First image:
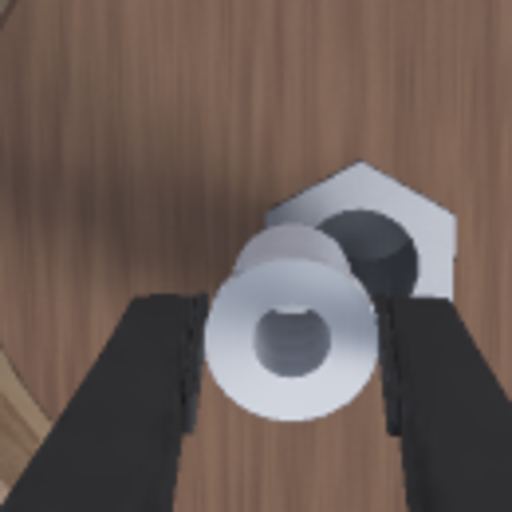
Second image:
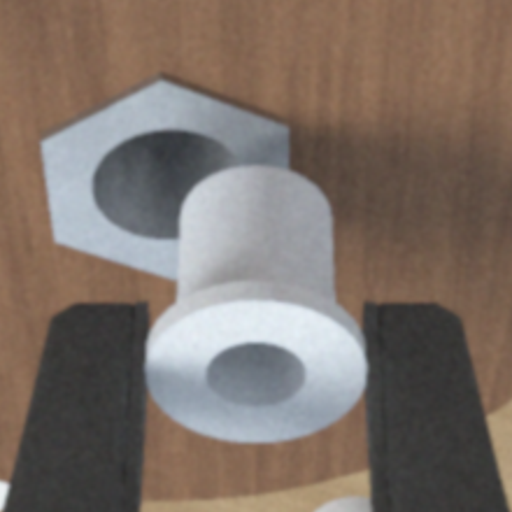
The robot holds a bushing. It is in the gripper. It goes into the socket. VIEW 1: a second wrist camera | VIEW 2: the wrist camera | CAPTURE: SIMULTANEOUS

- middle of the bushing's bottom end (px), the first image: (292, 280)
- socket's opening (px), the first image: (360, 266)
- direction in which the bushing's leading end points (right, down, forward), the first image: [0.02, -0.29, 0.96]
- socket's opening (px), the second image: (168, 186)
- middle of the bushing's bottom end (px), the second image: (256, 220)
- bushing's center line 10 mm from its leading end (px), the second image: (256, 310)
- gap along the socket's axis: 5 mm
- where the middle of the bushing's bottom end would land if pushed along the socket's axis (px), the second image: (251, 181)
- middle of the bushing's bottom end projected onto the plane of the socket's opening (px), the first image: (295, 265)
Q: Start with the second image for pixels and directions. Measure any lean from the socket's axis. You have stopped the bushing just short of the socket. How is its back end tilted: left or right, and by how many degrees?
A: Left, 4°
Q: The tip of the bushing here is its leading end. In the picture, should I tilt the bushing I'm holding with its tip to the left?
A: Yes
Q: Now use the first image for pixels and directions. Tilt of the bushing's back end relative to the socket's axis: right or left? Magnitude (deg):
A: 4 deg right
